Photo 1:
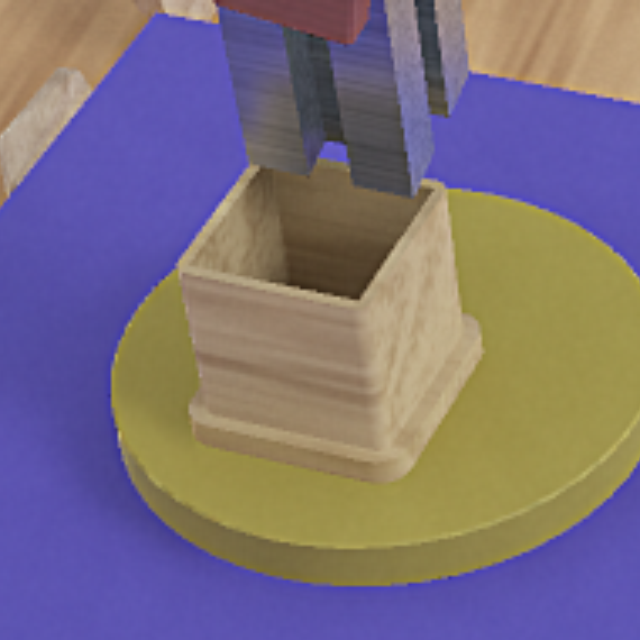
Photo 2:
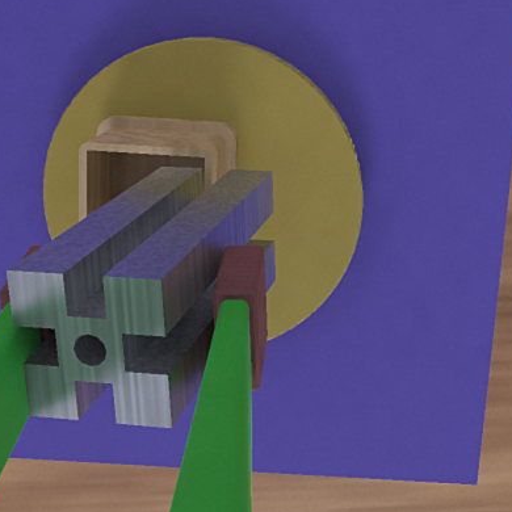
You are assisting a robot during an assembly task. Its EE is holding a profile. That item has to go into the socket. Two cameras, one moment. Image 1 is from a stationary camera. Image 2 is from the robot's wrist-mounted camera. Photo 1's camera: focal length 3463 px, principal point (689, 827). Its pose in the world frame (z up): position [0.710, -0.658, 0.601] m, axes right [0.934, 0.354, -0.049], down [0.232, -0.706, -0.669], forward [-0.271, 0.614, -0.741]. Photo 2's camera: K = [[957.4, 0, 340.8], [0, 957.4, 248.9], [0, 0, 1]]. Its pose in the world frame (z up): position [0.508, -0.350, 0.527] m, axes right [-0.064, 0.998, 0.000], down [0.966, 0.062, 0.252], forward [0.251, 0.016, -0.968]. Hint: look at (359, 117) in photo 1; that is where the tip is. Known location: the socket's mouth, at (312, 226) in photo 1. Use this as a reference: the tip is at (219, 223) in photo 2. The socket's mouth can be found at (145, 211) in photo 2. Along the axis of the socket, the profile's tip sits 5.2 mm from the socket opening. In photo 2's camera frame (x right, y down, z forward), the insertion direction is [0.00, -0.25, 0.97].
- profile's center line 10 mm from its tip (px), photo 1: (350, 56)
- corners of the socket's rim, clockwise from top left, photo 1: (268, 155), (434, 188), (358, 301), (188, 265)
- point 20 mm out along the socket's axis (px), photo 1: (289, 80)
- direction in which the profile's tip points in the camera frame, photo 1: [0.03, 0.51, 0.86]
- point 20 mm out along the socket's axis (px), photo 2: (120, 237)
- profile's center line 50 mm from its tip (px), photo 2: (102, 338)
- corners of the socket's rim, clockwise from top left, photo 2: (86, 149), (204, 157), (201, 270), (86, 263)
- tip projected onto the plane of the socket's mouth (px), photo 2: (222, 217)
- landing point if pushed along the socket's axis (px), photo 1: (365, 154)
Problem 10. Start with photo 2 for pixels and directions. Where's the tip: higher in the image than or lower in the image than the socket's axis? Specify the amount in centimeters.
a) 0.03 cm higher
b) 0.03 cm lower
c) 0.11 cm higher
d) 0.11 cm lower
d
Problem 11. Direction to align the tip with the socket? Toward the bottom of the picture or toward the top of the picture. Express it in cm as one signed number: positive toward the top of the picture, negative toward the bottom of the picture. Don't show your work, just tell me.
0.11
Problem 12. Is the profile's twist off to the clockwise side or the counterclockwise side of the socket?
counterclockwise
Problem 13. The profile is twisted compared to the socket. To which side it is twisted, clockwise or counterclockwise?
Counterclockwise
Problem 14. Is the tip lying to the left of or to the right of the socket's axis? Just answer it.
right
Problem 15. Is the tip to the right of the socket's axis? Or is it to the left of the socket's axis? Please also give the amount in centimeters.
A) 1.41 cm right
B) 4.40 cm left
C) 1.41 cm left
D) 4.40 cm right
A
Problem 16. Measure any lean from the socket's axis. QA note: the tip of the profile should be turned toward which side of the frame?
Left
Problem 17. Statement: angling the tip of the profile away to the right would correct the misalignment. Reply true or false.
false
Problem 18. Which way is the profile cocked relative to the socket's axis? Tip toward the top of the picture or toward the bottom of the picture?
up
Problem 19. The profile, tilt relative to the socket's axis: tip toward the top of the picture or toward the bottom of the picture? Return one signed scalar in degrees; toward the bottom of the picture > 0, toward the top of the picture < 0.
-4
